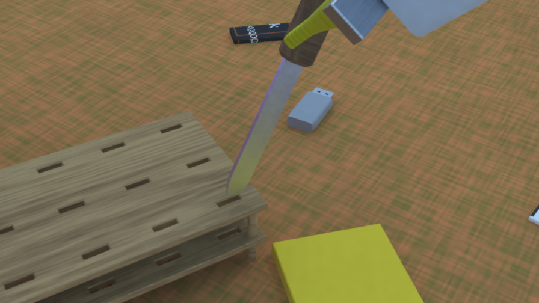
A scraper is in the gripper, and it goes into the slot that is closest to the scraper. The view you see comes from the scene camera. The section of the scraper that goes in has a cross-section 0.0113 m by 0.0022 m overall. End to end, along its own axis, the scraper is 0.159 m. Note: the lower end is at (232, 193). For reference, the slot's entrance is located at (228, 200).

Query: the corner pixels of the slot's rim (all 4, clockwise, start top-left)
(216, 202), (238, 194), (241, 197), (219, 206)
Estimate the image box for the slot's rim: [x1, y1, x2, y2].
[216, 194, 241, 206]
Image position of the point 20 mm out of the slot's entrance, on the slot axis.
(228, 169)
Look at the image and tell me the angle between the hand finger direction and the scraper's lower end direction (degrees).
53.2°
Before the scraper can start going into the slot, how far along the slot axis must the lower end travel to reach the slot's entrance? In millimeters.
6 mm
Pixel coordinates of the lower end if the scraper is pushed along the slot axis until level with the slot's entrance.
(232, 202)
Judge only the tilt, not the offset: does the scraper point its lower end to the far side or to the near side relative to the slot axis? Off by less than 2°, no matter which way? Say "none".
Near side
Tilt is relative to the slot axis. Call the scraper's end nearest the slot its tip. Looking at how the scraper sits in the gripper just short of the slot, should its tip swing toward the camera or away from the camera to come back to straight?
Its tip should swing 20.8° away from the camera.
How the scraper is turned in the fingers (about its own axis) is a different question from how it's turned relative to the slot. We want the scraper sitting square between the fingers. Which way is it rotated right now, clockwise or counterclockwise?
Right now it's rotated clockwise, by 30.2°.
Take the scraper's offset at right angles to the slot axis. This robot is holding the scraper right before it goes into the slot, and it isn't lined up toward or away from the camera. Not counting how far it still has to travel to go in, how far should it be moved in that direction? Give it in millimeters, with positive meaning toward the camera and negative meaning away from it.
-2 mm
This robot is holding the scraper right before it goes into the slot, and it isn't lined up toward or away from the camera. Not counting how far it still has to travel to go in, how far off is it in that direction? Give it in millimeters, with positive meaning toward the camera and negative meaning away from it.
+2 mm
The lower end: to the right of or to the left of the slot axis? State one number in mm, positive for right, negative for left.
2
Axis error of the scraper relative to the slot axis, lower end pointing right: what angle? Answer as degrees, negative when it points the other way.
-23.5
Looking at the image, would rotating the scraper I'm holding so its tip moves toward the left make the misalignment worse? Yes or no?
Yes
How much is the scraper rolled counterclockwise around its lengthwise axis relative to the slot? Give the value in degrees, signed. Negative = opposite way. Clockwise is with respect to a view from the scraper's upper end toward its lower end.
-3.0
